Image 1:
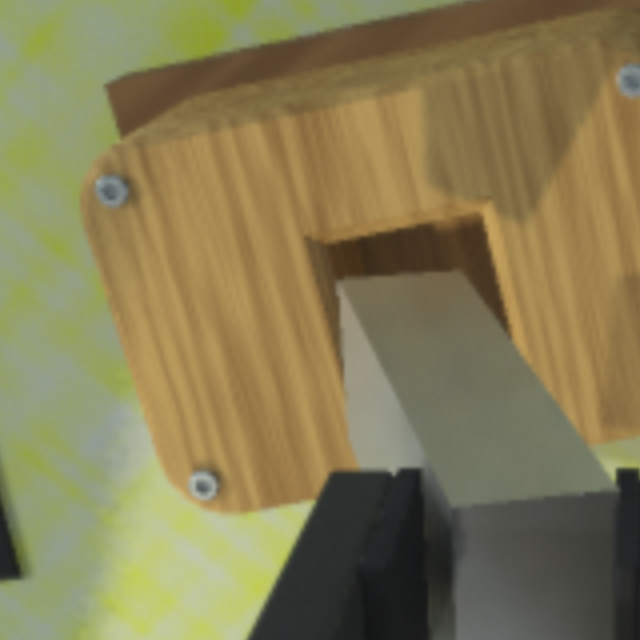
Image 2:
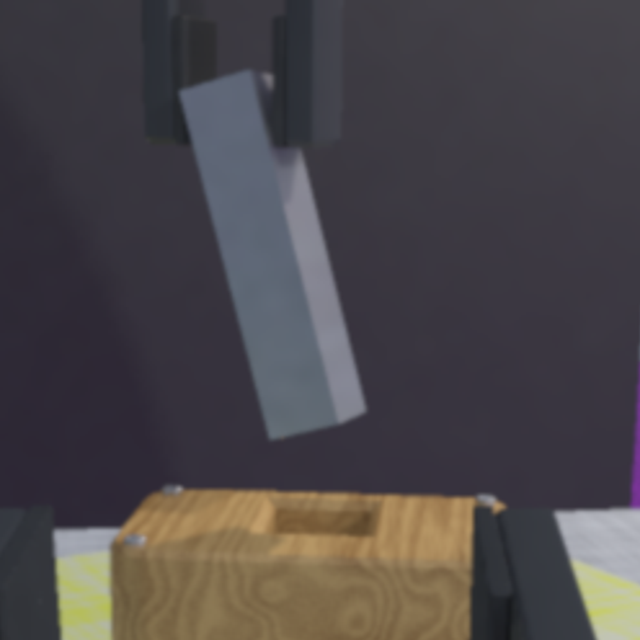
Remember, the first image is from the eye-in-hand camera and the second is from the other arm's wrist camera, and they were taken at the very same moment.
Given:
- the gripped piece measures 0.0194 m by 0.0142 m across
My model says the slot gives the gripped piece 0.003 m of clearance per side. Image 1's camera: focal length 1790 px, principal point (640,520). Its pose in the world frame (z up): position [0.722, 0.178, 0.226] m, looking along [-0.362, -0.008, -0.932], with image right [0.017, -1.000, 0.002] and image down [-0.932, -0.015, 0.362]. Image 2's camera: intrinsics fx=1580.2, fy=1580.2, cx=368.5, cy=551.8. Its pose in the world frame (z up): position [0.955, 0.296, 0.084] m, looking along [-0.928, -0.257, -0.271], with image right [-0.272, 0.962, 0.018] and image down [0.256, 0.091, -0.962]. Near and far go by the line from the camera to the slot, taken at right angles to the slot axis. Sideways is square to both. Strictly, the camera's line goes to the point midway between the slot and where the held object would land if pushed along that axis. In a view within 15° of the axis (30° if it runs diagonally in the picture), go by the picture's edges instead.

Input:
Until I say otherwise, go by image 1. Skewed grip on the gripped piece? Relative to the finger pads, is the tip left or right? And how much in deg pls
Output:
Left, 17°
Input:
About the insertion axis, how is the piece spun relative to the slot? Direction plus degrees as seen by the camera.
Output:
CW 12°
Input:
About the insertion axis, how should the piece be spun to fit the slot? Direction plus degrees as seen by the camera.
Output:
CCW 12°
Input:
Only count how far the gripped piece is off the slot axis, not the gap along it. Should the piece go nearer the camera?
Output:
No
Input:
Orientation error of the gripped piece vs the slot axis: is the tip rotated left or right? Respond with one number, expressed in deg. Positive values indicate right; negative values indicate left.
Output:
-16
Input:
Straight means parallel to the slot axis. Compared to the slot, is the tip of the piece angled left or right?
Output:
Left.
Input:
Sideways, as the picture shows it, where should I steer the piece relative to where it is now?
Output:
Further right
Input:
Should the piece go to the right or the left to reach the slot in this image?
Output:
The right
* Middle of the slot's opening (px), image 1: (426,327)
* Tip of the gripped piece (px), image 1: (403,354)
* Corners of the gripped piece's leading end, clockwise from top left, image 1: (337,279), (460,270), (466,426), (348,437)
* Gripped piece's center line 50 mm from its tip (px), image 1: (495,524)
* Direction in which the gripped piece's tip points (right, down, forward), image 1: [-0.29, -0.40, 0.87]
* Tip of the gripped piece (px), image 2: (319,425)
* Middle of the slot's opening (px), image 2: (318,515)
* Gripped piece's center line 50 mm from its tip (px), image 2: (254,171)
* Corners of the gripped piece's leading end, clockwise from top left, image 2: (270,439), (300,426), (366,411), (338,423)
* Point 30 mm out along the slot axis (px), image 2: (319,366)
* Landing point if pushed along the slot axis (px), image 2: (318,518)
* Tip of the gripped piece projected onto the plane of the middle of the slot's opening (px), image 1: (421,314)
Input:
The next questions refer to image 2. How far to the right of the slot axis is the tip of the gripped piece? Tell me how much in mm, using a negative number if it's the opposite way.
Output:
0.0
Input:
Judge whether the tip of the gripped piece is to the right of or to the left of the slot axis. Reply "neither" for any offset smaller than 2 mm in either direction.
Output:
neither
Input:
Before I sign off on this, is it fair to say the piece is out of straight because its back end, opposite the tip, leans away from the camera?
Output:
Yes
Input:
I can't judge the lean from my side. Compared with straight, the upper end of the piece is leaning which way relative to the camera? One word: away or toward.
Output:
away
